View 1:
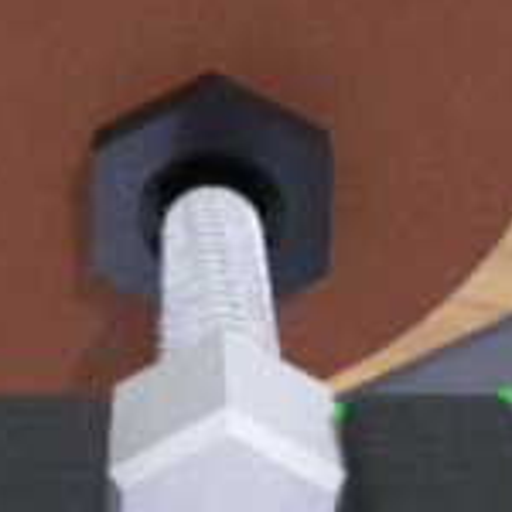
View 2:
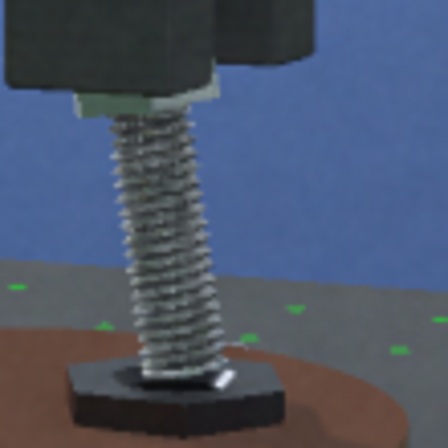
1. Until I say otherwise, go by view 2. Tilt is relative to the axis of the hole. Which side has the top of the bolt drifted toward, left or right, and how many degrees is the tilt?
Left, 9°
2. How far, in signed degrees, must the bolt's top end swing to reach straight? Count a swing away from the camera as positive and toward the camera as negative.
-4°
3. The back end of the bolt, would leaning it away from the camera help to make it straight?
No
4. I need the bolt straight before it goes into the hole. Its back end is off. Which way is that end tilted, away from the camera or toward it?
Away from the camera.
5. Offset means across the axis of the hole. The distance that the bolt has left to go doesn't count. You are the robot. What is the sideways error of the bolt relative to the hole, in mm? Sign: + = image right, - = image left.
+1 mm
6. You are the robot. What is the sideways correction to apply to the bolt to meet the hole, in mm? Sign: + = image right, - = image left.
-1 mm
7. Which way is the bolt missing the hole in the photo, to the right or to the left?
It's missing it to the right.
